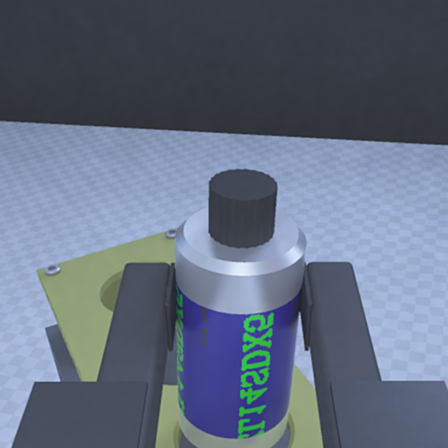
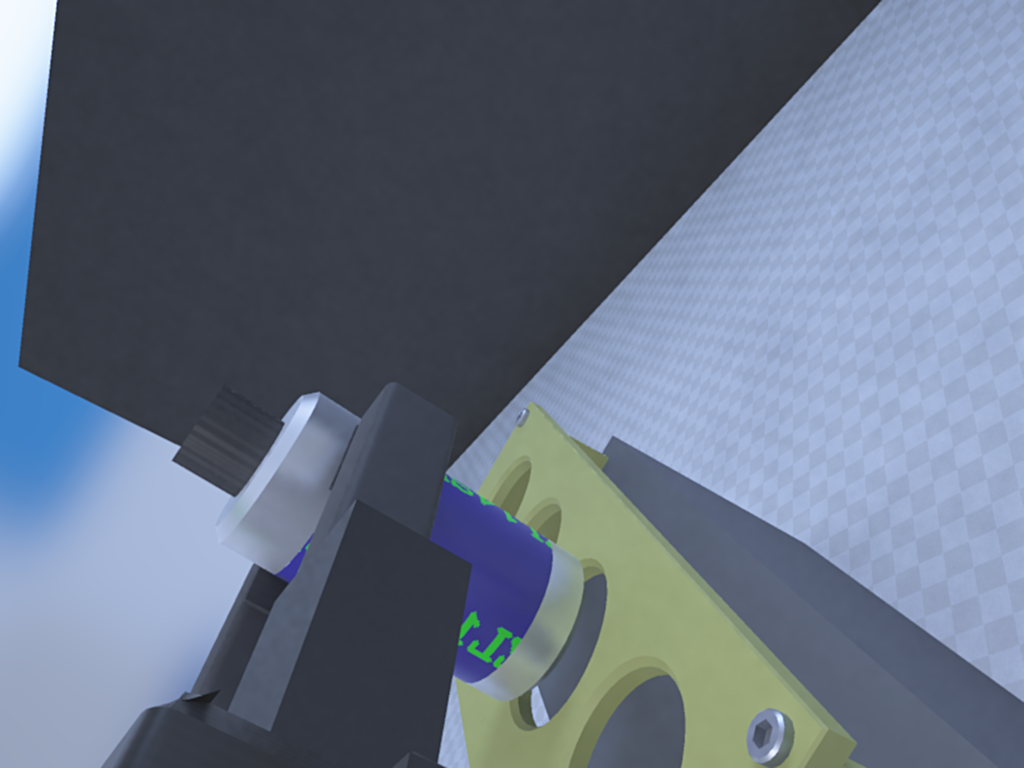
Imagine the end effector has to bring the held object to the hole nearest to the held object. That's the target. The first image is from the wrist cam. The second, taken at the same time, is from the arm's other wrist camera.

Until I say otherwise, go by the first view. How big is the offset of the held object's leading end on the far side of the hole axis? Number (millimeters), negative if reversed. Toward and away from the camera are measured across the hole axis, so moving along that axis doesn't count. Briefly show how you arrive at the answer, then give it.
The first view: leading end at [232, 419], hole at [233, 430]
The second view: leading end at [541, 629], hole at [556, 640]
Let g be the gap along the axis, d the offset away from the first view's camera, and s the offset to the right in the first view
s ≈ 0.0 mm
In the first view it looks 3.1 mm out along the axis: 0.67 g + 0.74 d = 3.1
In the second view it looks 3.5 mm out along the axis: 0.92 g + 0.3 d - 0.25 s = 3.5
Solving: g = 3.5 mm, d = 1.1 mm
Answer: 1.1

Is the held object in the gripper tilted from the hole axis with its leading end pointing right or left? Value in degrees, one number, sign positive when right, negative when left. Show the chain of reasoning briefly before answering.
Leading end at [232, 419]
50 mm back along its center line: [239, 273]
If it were straight, that would be at [217, 274]
The difference has a component of 21.4 px right
At about 4.17 px/mm, that's 21.4 / 4.17 = 5.1 mm
Its rear end leans asin(5.1 / 50) = 6° that way, so its leading end points left
Answer: -6
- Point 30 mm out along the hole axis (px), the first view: [225, 350]
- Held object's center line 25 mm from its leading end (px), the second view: [434, 565]
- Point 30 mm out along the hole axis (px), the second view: [419, 573]
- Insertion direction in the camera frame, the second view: [0.85, 0.48, 0.21]
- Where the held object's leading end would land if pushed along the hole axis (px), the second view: [556, 636]
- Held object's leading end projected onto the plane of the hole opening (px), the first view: [233, 427]

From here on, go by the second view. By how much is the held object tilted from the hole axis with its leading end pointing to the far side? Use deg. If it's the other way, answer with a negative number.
4

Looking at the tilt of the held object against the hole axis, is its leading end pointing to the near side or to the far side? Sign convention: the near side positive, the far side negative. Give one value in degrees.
-4
